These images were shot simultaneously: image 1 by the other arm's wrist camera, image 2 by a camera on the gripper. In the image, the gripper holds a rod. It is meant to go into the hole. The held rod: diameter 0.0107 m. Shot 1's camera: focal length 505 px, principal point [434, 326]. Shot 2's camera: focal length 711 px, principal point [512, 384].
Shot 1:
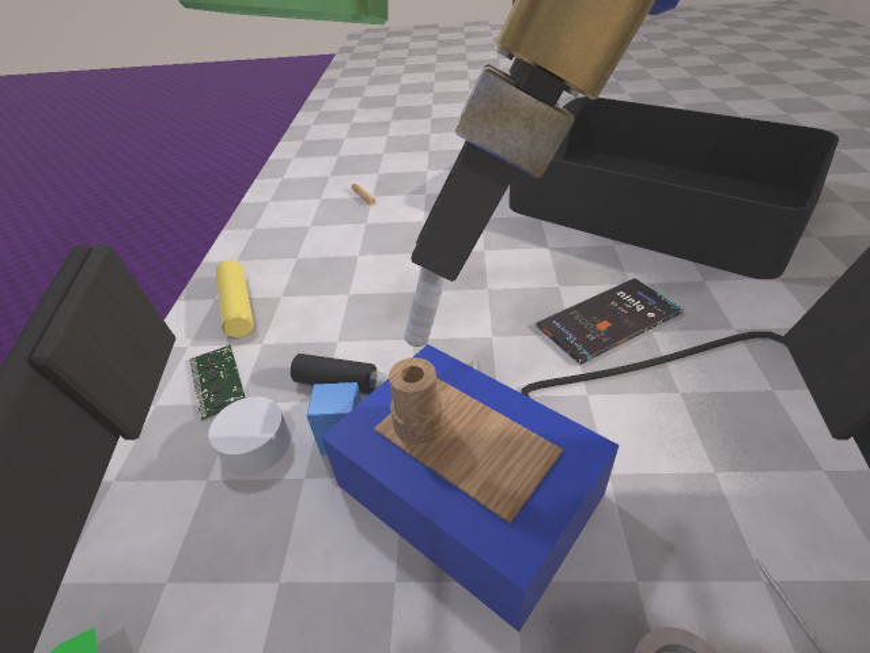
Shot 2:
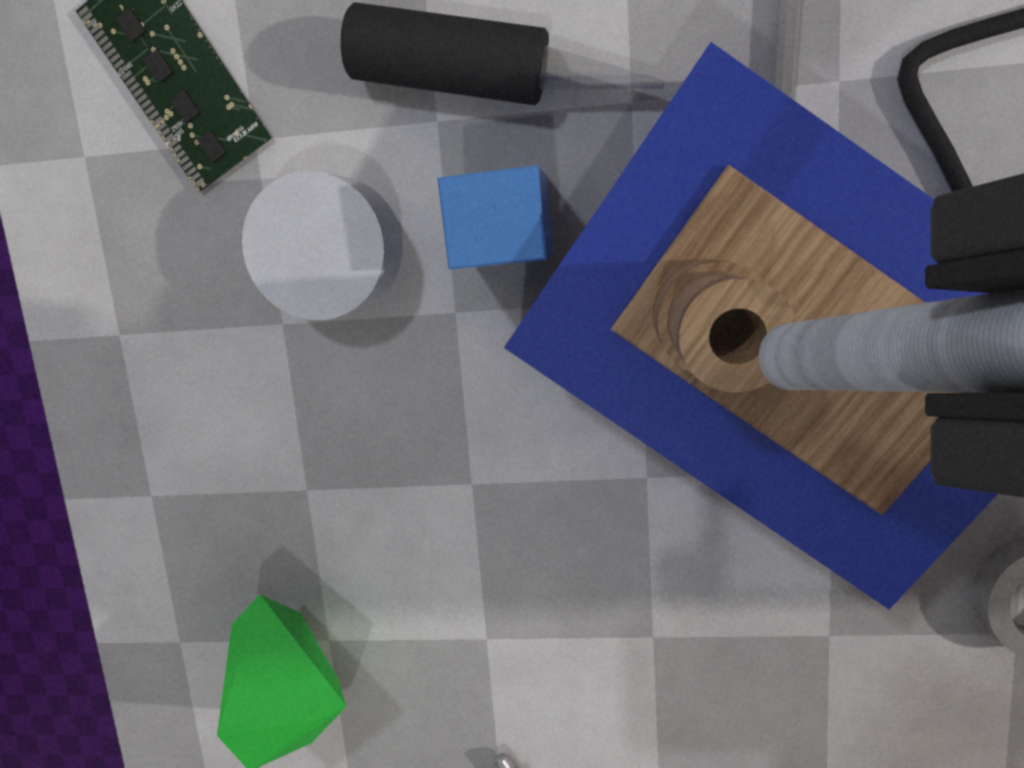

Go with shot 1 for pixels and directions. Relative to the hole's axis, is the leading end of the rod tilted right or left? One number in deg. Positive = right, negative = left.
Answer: -18.7

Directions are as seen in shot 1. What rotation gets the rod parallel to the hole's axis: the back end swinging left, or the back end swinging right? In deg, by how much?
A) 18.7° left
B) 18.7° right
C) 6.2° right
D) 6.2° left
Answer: A

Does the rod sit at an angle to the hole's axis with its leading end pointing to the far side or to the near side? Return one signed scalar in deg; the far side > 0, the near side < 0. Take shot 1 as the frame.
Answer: -9.0

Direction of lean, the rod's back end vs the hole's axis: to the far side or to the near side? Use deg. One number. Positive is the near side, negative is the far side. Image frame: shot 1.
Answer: -9.0

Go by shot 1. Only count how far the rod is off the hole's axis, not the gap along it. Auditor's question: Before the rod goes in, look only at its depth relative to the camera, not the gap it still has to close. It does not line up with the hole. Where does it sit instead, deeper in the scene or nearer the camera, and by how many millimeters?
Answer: Nearer the camera, 0.8 mm

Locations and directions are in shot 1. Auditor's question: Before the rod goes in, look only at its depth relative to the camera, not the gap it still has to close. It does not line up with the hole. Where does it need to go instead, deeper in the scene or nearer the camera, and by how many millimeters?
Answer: Deeper in the scene, 0.8 mm

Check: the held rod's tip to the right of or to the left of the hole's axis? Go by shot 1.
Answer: right
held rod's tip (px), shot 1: [415, 341]
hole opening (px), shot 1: [412, 374]
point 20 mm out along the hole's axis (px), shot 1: [408, 343]
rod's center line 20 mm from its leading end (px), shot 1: [425, 302]
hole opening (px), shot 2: [737, 336]
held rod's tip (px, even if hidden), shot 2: [784, 357]
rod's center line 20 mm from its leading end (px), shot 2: [866, 351]
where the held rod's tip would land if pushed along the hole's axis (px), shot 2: [755, 337]
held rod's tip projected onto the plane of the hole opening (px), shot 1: [419, 374]
